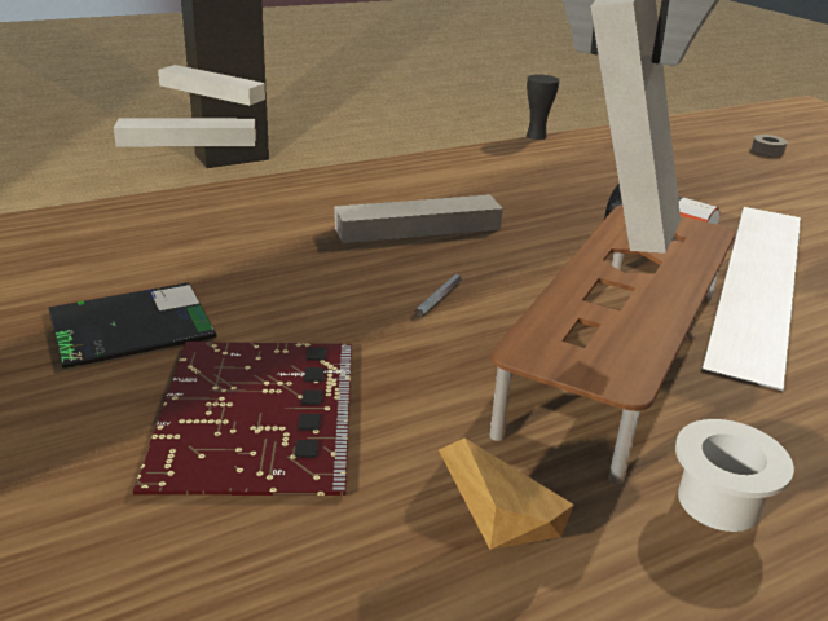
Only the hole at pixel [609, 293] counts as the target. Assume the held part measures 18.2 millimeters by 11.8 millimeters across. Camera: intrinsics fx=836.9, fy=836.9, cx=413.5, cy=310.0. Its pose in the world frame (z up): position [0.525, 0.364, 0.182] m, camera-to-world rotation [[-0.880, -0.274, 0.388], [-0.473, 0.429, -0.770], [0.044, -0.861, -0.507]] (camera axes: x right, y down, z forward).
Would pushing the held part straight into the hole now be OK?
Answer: No. Tilt the held part's top 16 degrees to the right and 13 degrees away from the viewer, pivoting on its tip. Shift the held part 11.7 mm to the left and 12.9 mm away from the viewer. Then guide it straight in.

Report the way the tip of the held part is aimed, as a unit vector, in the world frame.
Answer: [-0.23, -0.26, -0.94]

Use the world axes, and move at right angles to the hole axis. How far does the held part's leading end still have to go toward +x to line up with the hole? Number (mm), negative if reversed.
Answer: 13.9

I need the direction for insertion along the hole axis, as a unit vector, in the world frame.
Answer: [0.00, 0.00, -1.00]

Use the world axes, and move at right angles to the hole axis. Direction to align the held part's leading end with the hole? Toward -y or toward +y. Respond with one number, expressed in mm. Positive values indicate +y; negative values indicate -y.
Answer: -10.5

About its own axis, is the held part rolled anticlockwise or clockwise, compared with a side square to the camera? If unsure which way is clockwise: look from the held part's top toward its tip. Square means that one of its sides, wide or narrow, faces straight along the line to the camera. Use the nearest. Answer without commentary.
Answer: clockwise
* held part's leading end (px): (655, 235)
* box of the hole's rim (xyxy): [581, 277, 635, 311]
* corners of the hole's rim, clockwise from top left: (599, 277), (635, 287), (620, 311), (581, 300)
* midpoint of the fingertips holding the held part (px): (626, 57)
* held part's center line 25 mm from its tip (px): (647, 171)
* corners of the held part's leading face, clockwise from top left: (646, 218), (680, 220), (665, 253), (630, 250)
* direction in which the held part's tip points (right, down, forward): [0.28, 0.76, 0.59]
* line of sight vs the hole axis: 62 degrees
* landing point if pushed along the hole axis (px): (638, 316)
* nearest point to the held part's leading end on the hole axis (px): (623, 215)
